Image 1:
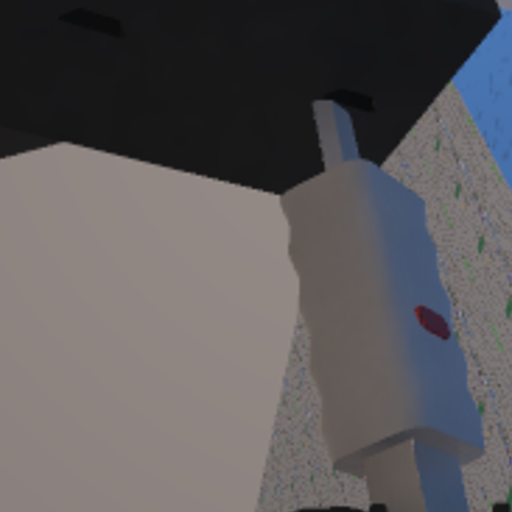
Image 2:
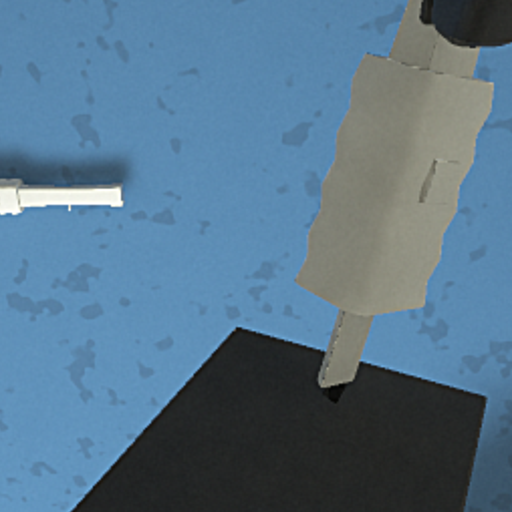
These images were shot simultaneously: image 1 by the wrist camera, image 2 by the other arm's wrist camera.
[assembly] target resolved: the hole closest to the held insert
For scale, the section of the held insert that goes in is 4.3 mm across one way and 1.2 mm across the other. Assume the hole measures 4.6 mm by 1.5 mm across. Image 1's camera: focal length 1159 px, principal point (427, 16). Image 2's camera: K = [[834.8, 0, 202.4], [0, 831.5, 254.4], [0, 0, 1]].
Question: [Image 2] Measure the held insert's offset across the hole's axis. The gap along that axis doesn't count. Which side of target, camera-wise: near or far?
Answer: Near.
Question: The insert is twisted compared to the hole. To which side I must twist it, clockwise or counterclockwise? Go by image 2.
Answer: Counterclockwise
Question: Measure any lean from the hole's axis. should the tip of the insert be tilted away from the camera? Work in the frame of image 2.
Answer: yes
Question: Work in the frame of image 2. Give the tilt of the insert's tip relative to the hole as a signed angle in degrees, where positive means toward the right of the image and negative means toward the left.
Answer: -6°
